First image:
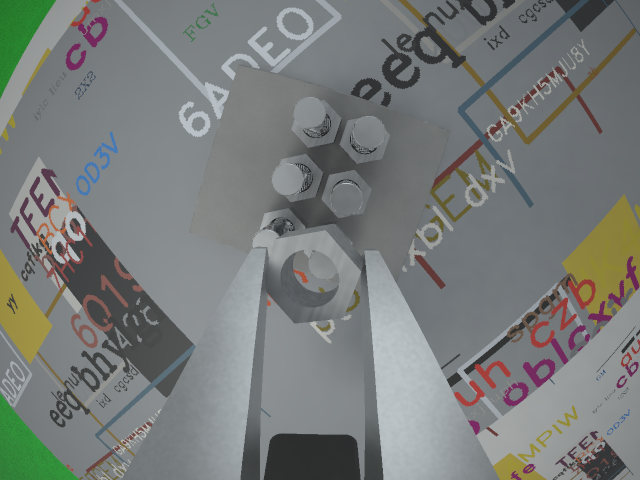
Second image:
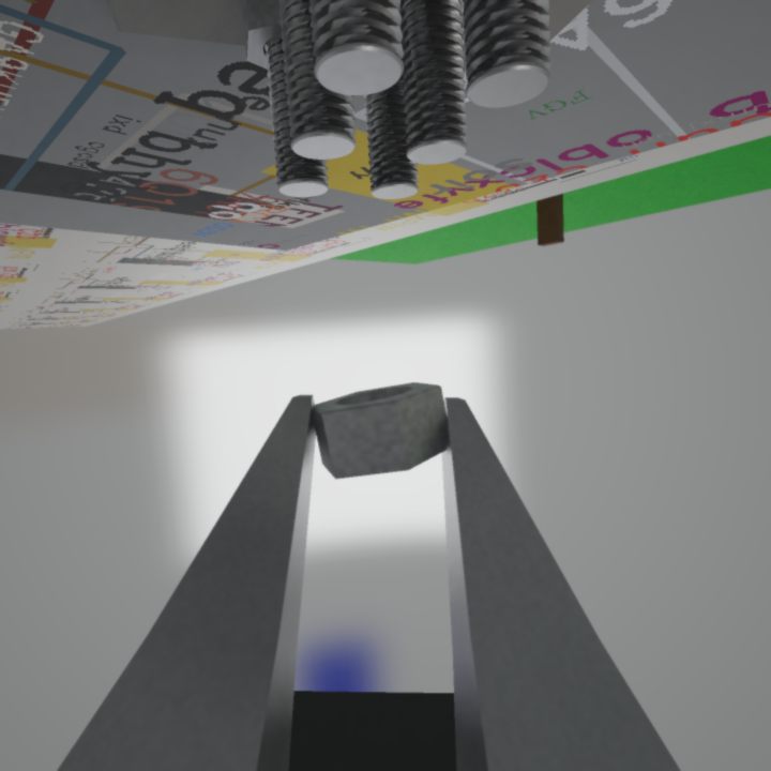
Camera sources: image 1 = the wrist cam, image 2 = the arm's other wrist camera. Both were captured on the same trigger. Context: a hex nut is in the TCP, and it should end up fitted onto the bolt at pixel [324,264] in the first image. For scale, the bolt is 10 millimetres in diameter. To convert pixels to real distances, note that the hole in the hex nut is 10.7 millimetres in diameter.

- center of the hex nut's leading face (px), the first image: (318, 267)
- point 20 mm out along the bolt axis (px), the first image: (319, 285)
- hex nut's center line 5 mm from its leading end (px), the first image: (313, 273)
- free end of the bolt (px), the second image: (359, 74)
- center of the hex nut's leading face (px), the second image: (373, 395)
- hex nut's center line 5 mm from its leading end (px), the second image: (380, 431)
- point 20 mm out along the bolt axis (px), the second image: (371, 263)
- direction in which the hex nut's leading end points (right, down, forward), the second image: [-0.19, -0.98, -0.11]
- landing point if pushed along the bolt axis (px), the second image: (354, 113)
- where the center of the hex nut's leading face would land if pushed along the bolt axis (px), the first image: (328, 235)

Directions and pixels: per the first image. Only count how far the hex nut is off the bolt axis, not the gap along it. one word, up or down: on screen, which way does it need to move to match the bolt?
down

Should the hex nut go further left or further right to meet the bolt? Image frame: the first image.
left

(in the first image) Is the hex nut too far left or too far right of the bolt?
right

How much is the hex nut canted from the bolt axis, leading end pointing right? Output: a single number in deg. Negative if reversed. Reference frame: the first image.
+7

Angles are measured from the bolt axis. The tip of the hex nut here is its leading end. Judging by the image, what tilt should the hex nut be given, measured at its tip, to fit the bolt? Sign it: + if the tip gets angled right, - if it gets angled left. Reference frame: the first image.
-7°

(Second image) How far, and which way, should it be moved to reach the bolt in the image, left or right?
1 mm right

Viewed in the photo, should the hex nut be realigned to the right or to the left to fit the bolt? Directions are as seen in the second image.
Right
